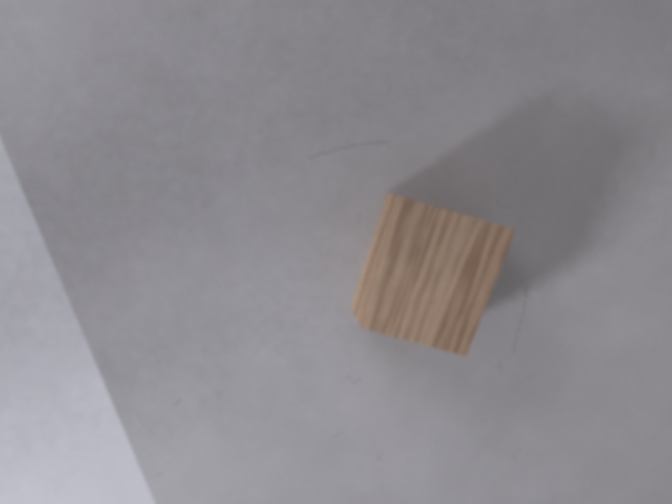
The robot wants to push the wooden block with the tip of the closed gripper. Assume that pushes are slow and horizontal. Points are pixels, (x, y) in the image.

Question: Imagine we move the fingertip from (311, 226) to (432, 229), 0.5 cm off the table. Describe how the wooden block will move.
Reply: It slides, and turns clockwise by about 30° (seen from above).
